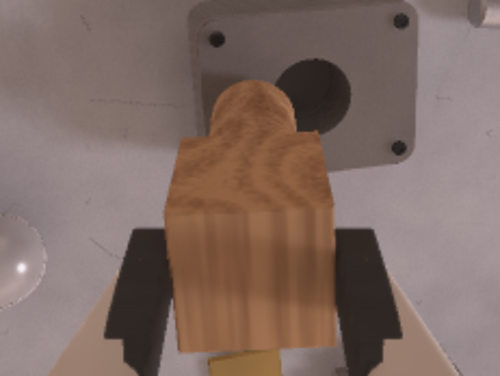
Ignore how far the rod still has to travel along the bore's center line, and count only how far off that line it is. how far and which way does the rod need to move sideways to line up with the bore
17.1 mm right
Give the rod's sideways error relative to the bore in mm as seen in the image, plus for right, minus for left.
-17.1 mm
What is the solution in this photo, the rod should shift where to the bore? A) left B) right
B
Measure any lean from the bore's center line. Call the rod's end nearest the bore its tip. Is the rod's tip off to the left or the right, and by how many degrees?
The right, 10°
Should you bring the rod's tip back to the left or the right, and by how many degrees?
The left, 10°
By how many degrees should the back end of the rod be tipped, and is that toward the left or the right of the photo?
10°, toward the right.
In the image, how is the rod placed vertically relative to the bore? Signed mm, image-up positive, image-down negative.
-4.4 mm
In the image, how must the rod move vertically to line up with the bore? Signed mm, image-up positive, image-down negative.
+4.4 mm
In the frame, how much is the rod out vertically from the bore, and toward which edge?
4.4 mm, toward the bottom edge
